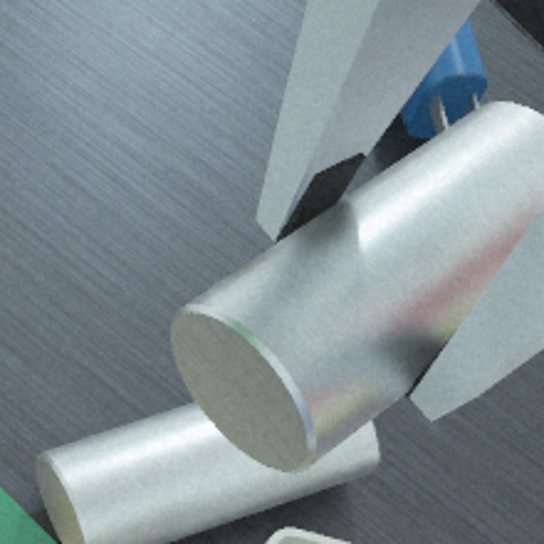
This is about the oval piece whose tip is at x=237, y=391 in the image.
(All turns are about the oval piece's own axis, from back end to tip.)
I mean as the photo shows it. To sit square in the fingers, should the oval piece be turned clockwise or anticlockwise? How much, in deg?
11° anticlockwise
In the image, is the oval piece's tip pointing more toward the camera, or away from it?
Toward
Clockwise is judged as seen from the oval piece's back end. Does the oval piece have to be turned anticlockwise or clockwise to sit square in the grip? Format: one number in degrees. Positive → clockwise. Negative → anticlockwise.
11
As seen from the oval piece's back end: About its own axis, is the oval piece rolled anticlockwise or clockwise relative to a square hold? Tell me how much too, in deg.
11° anticlockwise
